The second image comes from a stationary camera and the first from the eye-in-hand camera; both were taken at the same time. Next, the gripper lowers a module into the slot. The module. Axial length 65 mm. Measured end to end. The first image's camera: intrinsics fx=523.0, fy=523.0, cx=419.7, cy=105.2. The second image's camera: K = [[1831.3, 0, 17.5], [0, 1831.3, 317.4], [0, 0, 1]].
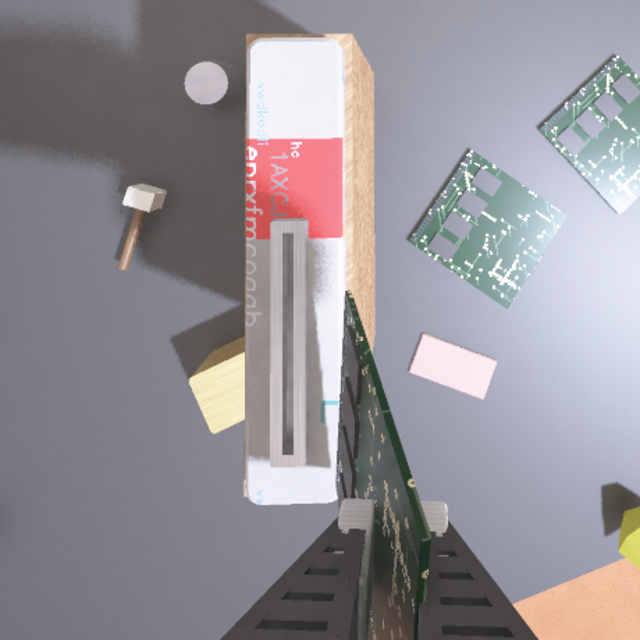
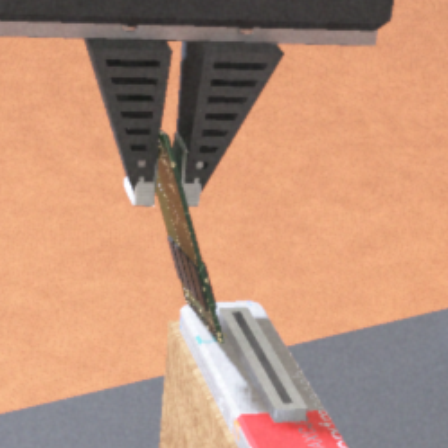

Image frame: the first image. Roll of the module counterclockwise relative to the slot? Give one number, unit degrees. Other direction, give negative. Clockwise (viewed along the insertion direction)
-2

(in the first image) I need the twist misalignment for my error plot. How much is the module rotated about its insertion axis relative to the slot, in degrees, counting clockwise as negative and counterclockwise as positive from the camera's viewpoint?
-2°

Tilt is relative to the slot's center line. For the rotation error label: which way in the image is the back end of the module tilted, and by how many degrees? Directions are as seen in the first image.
Right, 20°

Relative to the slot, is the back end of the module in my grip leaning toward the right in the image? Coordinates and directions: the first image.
Yes

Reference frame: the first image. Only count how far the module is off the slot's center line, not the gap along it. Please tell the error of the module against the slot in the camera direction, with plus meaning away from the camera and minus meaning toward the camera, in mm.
+3.7 mm

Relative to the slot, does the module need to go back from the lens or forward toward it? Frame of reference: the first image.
Forward toward the lens, 3.7 mm.

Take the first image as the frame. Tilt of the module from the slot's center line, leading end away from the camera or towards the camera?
towards
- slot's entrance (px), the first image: [287, 343]
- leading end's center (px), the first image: [342, 391]
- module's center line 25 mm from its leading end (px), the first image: [361, 472]
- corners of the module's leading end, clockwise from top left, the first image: [344, 293], [350, 293], [341, 480], [335, 482]
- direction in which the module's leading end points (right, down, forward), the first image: [-0.30, -0.22, 0.93]
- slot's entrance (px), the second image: [260, 355]
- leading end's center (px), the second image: [204, 321]
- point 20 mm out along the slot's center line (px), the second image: [266, 297]
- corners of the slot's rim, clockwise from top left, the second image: [231, 311], [240, 311], [293, 403], [283, 403]
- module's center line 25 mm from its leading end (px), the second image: [183, 246]
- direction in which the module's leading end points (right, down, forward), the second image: [0.27, 0.93, 0.23]
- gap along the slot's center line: 7.5 mm
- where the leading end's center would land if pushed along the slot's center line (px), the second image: [202, 343]
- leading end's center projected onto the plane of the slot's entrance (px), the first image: [345, 377]
